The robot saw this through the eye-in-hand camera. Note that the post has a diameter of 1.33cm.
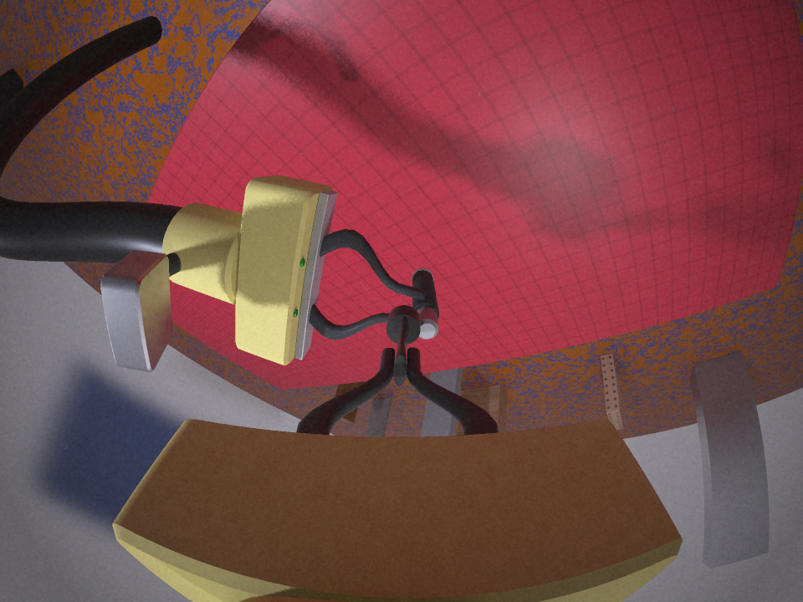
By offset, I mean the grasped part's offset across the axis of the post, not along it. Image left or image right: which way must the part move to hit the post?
Image right
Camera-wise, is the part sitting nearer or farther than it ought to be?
nearer
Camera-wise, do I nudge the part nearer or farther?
farther
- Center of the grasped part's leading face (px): (404, 319)
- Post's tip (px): (427, 330)
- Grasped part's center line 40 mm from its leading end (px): (400, 358)
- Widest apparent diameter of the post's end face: 17 px
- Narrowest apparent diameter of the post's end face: 15 px
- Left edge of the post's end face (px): (418, 330)
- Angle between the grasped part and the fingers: 1°
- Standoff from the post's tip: 0 mm
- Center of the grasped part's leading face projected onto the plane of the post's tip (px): (404, 319)
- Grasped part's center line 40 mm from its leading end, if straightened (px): (401, 358)
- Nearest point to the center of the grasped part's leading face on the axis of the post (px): (427, 331)
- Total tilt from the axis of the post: 1°
